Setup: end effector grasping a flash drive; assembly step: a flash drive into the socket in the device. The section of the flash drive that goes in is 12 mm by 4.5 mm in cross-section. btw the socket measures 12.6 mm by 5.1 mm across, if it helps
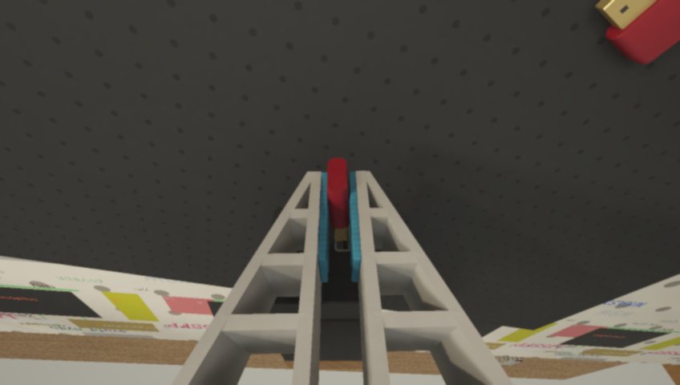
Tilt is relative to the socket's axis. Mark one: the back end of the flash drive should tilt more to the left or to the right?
right
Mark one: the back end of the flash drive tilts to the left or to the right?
left
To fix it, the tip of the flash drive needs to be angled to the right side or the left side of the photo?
It needs to be angled to the left side.
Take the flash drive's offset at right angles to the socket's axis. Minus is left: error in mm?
-0.7 mm
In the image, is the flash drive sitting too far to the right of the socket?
No
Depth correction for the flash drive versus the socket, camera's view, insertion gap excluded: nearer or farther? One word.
nearer
